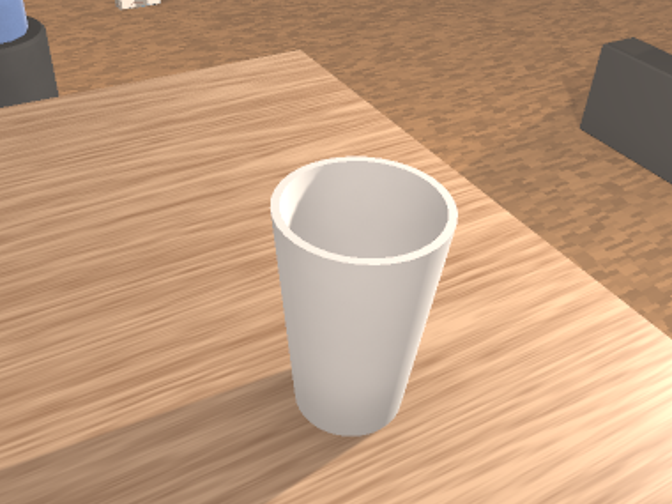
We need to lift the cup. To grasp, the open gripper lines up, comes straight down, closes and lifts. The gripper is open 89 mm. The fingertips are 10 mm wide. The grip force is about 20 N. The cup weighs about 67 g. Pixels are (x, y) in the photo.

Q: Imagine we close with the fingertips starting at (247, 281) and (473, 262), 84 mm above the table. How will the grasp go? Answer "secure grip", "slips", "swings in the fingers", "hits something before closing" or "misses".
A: secure grip
